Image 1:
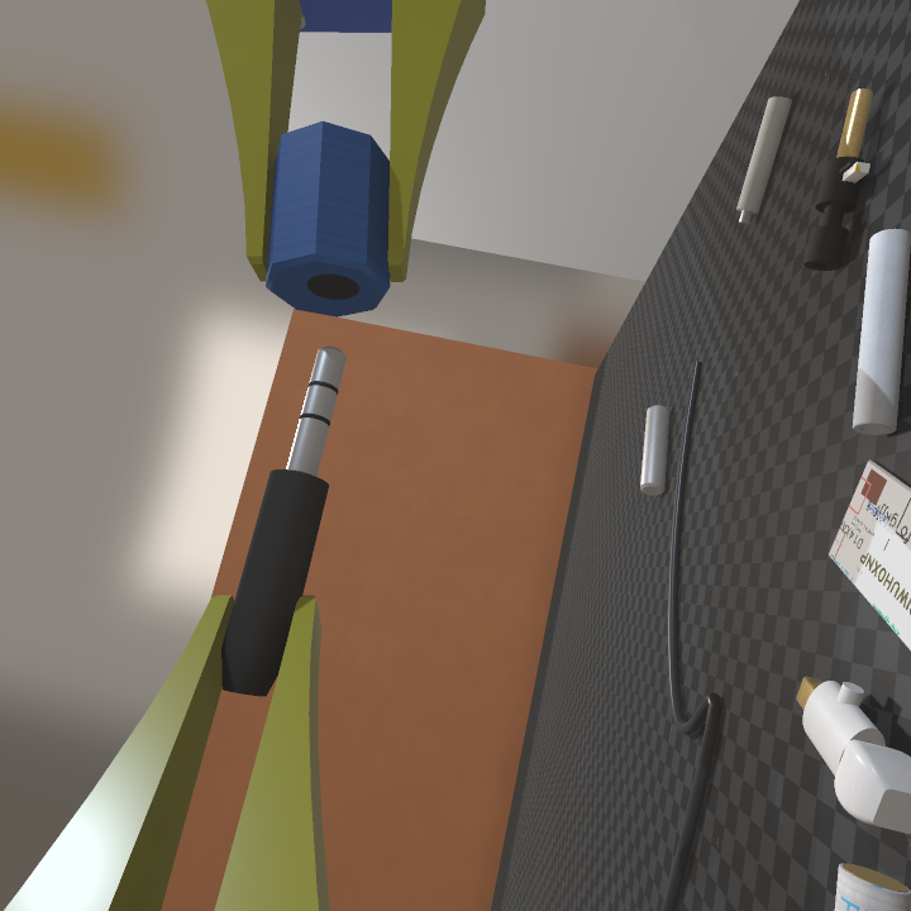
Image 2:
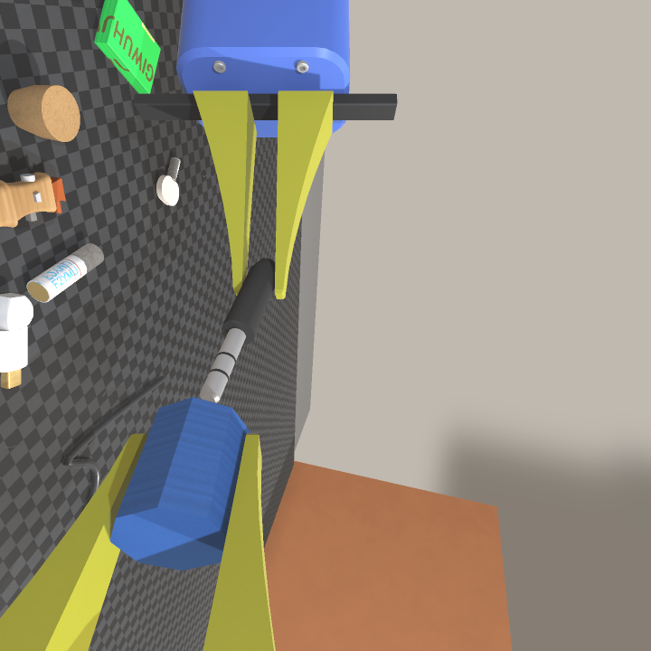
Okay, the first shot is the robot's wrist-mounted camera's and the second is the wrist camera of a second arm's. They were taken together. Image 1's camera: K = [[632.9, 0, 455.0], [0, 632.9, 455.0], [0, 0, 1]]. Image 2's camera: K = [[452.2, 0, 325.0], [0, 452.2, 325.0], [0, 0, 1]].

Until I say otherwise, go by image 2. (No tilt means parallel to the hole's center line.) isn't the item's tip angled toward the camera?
no
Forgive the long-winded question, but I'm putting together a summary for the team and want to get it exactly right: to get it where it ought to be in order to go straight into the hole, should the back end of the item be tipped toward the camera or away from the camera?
Away
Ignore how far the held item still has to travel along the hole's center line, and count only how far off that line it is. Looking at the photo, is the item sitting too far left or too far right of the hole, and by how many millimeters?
Too far right, 1.5 mm
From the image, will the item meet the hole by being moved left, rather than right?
Yes
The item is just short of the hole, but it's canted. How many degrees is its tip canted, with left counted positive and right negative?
+7°
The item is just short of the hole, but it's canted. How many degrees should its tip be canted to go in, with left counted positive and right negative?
-7°
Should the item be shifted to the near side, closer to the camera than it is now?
Yes
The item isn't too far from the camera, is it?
Yes, it is.
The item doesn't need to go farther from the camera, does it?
No, it doesn't.
